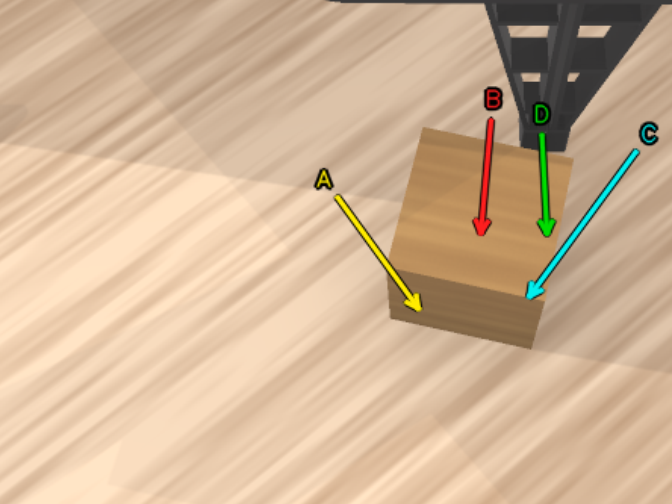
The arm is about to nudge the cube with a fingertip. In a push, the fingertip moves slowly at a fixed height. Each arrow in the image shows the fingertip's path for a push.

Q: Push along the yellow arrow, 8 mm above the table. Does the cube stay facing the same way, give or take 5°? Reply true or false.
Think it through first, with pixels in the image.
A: The push goes from [337, 197] to [418, 308].
In the image, it goes mostly down.
The center of mass is at [478, 241]. Projected to the push's height, it's at [476, 258].
The push's line passes left of the center of mass.
Pushing down, left of the center of mass, turns it counterclockwise.
Answer: false
